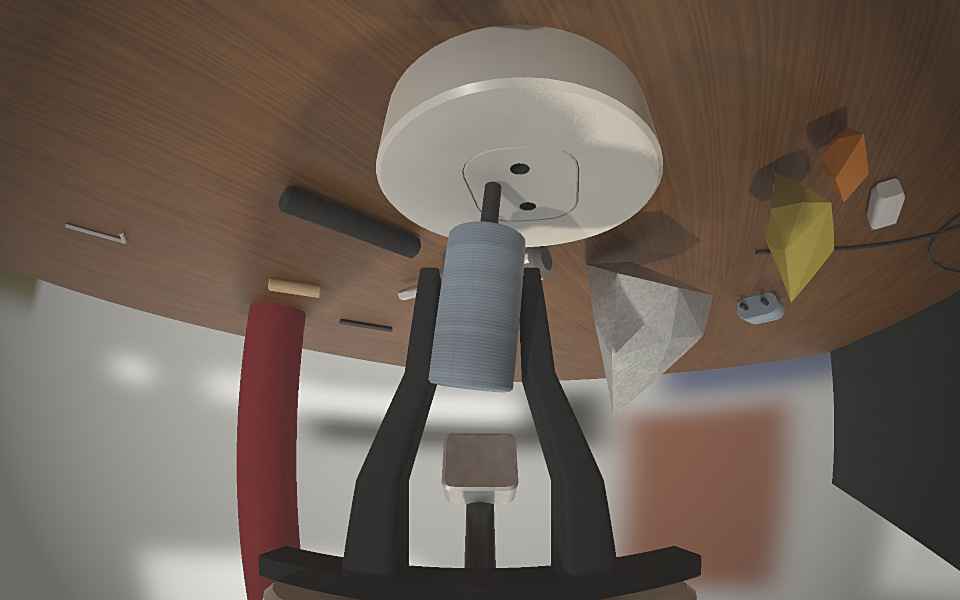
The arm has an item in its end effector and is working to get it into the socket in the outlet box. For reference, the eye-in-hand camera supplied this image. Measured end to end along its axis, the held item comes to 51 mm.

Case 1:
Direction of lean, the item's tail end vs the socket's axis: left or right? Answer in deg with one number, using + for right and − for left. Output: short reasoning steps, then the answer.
Tip at [492, 202]
50 mm back along its center line: [471, 384]
If it were straight, that would be at [489, 385]
The difference has a component of 18.0 px left
At about 4.09 px/mm, that's 18.0 / 4.09 = 4.4 mm
Its tail end leans asin(4.4 / 50) = 5° that way, so its tip points right
So: -5

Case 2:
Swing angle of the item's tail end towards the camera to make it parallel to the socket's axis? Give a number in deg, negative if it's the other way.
1

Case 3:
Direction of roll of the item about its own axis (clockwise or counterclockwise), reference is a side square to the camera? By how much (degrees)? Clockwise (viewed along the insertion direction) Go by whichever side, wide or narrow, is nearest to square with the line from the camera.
counterclockwise, 2°

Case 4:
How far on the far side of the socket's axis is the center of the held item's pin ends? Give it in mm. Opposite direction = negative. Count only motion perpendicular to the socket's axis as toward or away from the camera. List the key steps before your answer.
Tip at [492, 202], socket at [524, 189]
Gap along the axis ≈ 1.5 mm
Pushed straight in, it lands at [492, 198]
Its miss has a component of 9.2 px farther from the camera
Scale that way ≈ 1.9 px/mm
Offset = 9.2 / 1.9 = 4.8 mm
So: 4.8

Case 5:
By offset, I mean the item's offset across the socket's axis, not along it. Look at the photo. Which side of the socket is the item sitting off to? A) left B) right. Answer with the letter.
A

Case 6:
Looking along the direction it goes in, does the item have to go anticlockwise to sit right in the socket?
Yes

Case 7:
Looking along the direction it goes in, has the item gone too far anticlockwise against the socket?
No
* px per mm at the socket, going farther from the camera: 2.0
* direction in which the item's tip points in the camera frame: [0.11, -0.96, 0.25]
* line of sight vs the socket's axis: 57°
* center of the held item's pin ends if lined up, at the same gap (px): [524, 193]
